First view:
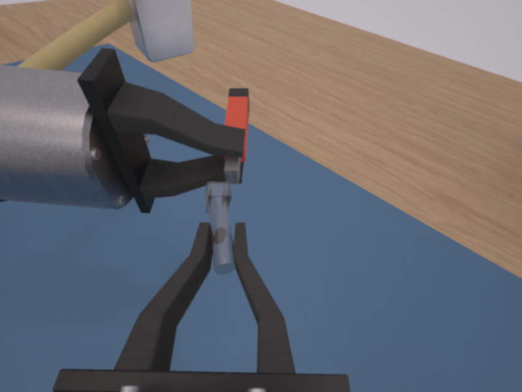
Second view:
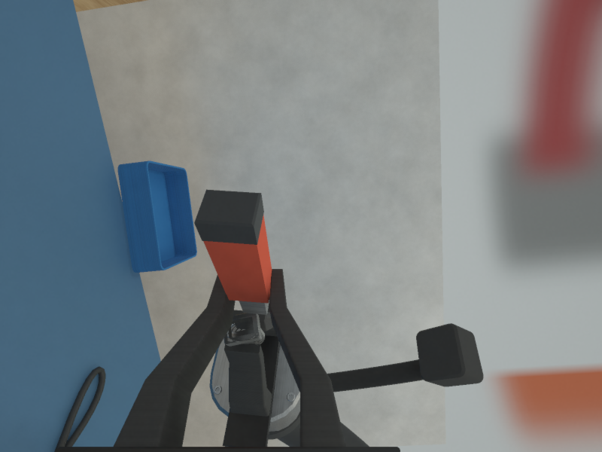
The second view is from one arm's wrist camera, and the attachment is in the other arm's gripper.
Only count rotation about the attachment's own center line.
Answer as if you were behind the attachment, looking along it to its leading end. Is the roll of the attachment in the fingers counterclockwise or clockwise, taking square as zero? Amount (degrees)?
17° clockwise
